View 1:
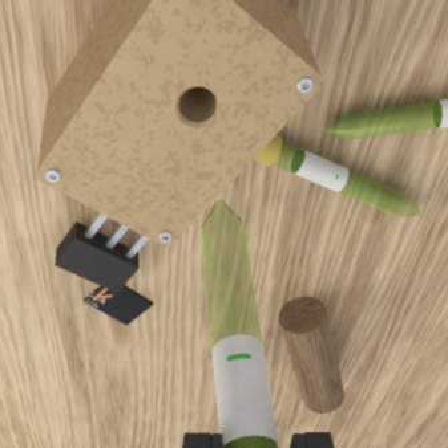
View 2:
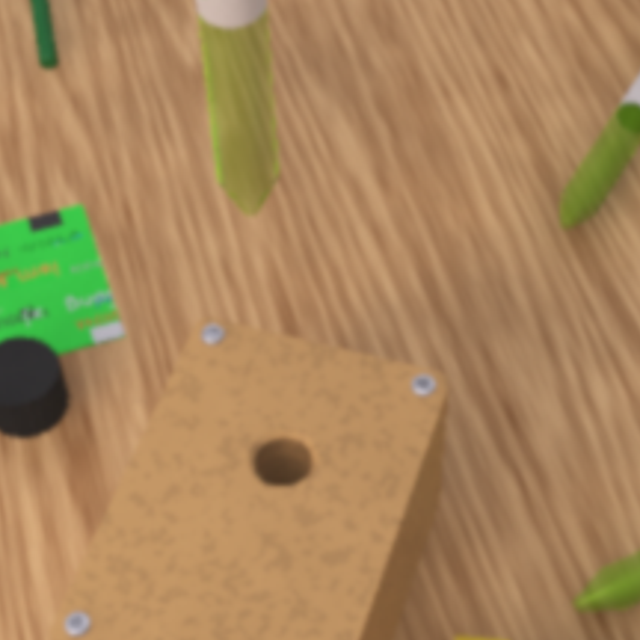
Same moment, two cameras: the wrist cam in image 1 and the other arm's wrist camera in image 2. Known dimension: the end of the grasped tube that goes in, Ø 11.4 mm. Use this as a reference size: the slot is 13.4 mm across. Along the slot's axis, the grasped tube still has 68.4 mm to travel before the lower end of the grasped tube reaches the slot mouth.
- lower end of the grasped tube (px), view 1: (219, 203)
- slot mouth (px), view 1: (198, 107)
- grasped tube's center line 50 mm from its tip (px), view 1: (237, 351)
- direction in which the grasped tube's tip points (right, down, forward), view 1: [-0.07, -0.80, 0.59]
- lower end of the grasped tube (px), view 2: (251, 210)
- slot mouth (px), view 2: (283, 458)
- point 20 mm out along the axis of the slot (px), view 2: (278, 405)
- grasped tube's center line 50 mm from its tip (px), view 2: (231, 2)
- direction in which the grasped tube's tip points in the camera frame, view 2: [0.05, 0.50, 0.86]
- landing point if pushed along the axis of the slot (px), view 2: (270, 421)
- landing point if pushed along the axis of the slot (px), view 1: (200, 76)
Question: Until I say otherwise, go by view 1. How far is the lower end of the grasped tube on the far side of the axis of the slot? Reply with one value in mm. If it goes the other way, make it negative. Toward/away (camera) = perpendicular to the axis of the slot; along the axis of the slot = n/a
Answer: -10.7
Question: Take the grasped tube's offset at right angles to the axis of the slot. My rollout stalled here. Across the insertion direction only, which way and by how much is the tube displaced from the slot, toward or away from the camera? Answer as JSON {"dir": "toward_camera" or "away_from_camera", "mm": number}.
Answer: {"dir": "toward_camera", "mm": 10.7}
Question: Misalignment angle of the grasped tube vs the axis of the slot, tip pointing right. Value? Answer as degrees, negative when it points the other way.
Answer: 1
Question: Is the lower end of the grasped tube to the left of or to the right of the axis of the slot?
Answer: right
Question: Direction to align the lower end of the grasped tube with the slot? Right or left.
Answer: left
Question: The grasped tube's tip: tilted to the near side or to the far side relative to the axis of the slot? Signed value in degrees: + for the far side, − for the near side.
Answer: -2
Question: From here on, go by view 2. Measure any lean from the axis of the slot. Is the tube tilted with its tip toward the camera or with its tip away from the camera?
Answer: It's tilted 2° with its tip away from the camera.
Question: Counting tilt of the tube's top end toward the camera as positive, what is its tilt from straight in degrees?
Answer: 2°
